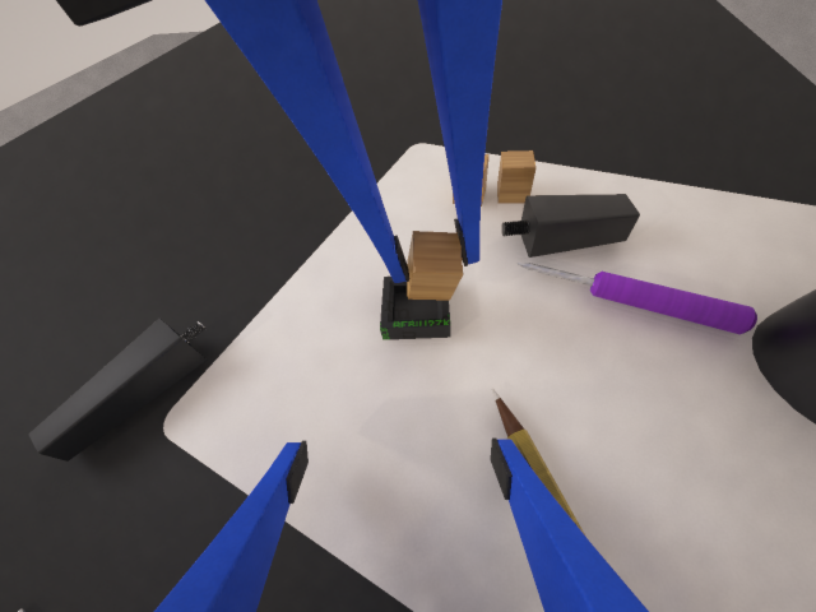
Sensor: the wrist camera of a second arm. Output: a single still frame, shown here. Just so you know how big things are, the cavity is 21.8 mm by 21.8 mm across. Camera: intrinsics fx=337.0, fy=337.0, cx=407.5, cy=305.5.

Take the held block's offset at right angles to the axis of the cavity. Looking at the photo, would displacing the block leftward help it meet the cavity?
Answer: Yes

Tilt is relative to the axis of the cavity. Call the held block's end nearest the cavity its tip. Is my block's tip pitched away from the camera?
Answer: Yes.

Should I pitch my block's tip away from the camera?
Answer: No.

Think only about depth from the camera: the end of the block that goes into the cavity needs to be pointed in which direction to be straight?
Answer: Toward the camera

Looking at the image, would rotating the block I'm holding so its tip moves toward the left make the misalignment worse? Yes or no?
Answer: Yes

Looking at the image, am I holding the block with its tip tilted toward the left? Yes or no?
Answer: Yes

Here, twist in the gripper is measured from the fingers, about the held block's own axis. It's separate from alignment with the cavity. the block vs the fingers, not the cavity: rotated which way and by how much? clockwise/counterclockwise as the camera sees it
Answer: clockwise, 10°
